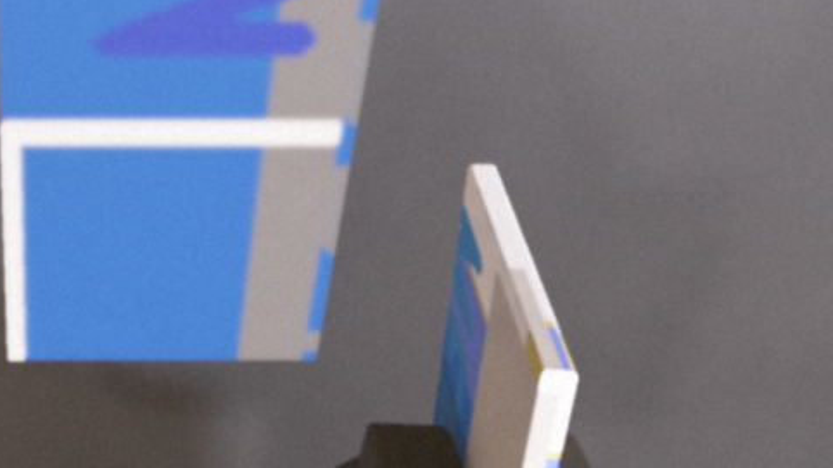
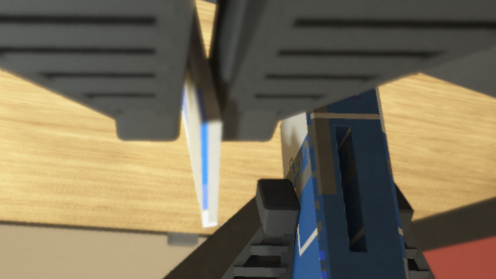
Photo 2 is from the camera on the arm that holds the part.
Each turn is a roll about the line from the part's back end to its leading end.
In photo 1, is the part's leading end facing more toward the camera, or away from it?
toward
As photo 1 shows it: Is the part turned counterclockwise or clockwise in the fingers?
clockwise
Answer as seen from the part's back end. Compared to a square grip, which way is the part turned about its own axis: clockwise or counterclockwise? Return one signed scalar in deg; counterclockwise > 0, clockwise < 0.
8
